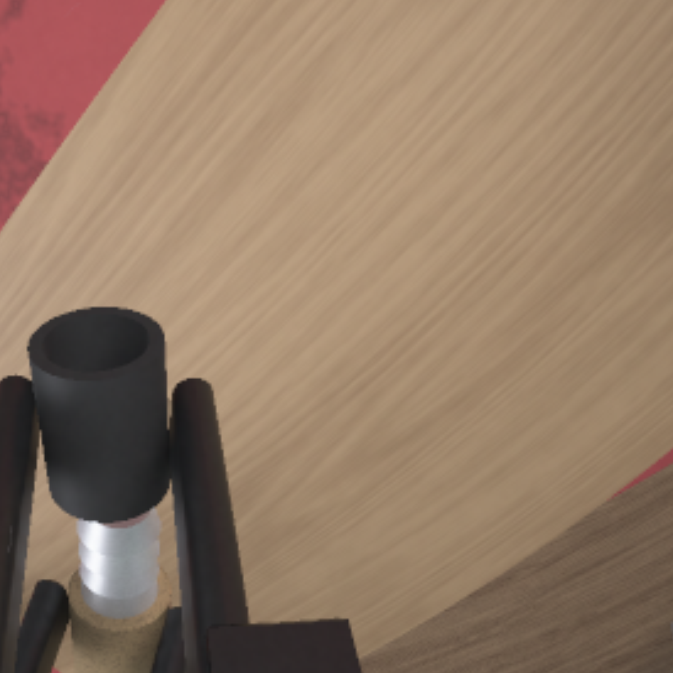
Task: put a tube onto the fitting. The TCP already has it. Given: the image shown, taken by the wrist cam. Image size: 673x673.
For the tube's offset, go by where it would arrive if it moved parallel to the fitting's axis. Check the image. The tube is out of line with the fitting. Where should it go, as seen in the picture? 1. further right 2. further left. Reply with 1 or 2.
1

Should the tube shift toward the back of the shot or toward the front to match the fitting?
Toward the back

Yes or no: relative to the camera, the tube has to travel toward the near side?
No

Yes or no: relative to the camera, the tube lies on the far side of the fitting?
No

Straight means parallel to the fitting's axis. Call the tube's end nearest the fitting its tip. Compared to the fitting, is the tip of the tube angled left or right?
Right.

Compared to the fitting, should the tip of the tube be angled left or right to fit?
Left.
